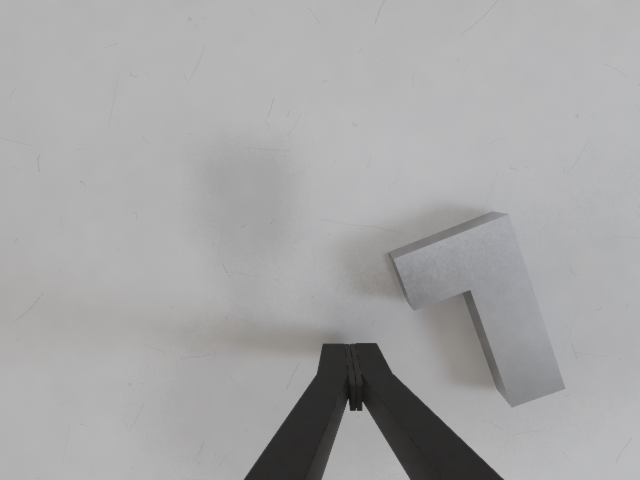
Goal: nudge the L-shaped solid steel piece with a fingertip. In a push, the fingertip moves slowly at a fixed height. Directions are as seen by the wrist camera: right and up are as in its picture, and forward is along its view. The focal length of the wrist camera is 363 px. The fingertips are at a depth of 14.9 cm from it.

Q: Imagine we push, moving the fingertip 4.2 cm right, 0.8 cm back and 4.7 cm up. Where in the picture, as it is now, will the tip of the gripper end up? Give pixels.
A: (459, 240)

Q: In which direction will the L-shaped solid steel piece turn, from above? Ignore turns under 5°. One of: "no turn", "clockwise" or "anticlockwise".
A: clockwise

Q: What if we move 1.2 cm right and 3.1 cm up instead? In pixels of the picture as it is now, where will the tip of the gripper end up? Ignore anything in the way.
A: (379, 278)

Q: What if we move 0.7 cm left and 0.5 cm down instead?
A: (332, 365)
